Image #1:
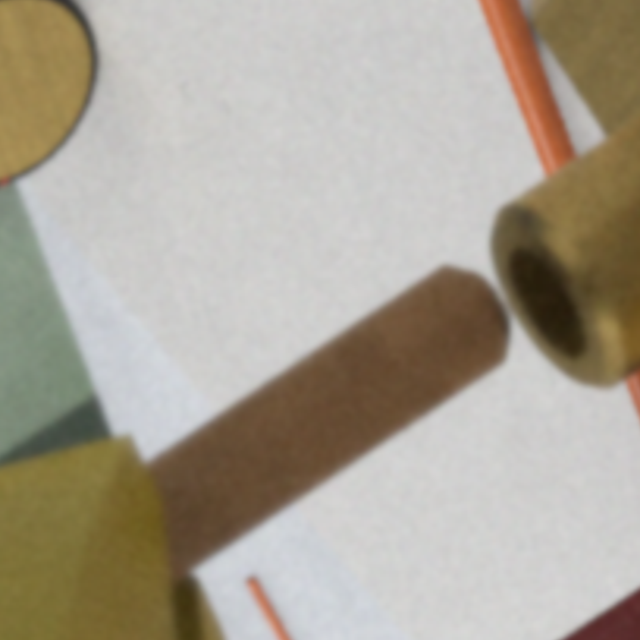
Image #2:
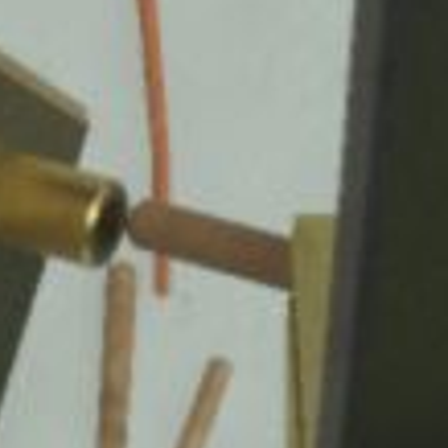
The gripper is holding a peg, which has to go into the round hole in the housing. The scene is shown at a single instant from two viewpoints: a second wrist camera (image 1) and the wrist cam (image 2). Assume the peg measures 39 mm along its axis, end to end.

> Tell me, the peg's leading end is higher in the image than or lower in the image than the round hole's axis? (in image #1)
Higher
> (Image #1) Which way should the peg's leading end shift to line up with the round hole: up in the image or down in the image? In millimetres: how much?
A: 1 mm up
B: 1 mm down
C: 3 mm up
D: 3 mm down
B
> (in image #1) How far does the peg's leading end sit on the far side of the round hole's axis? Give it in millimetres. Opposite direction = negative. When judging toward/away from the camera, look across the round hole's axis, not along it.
1
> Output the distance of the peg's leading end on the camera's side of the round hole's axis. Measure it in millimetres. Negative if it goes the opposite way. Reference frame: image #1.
-1
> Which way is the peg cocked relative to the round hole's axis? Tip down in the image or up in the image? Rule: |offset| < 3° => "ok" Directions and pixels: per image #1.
ok
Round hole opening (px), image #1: [546, 304]
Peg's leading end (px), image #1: [489, 303]
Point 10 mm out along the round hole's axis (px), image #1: [306, 461]
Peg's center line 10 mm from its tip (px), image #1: [253, 460]
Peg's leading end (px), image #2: [133, 220]
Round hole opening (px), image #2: [109, 226]
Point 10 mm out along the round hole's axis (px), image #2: [226, 259]
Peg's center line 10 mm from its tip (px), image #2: [250, 253]
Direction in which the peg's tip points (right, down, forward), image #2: [-0.89, -0.28, 0.37]
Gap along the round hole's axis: 1 mm
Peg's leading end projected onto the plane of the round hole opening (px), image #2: [118, 216]
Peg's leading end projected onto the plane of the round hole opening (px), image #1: [519, 283]
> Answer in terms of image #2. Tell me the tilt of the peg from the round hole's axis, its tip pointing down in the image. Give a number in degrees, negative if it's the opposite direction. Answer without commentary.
0.1
